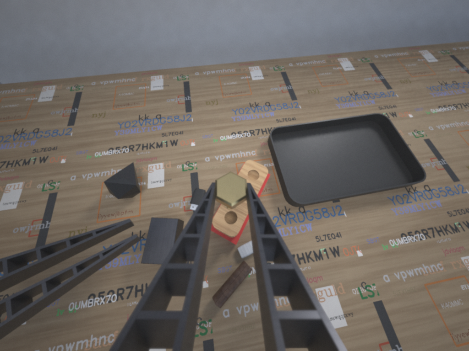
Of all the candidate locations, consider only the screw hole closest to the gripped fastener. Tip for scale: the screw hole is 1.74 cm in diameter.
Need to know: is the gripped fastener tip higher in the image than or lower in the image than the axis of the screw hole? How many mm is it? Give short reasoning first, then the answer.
Tip at (231, 201), screw hole at (230, 217)
Gap along the axis ≈ 57.5 mm
Pushed straight in, it lands at (230, 211)
Its miss has a component of 5.8 px up in the image
Scale that way ≈ 0.75 px/mm
Offset = 5.8 / 0.75 = 7.7 mm
So: Higher, 7.7 mm
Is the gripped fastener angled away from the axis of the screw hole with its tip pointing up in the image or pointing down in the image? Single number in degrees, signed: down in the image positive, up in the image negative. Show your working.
Tip at (231, 201)
30 mm back along its center line: (231, 193)
If it were straight, that would be at (231, 193)
The difference has a component of 0.0 px down in the image
At about 1.11 px/mm, that's 0.0 / 1.11 = 0.0 mm
Its back end leans asin(0.0 / 30) = 0° that way
So: 0
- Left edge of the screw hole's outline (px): (224, 217)
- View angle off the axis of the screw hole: 8 degrees
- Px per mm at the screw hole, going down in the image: 0.8
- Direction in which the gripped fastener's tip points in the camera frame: [-0.02, 0.38, 0.92]
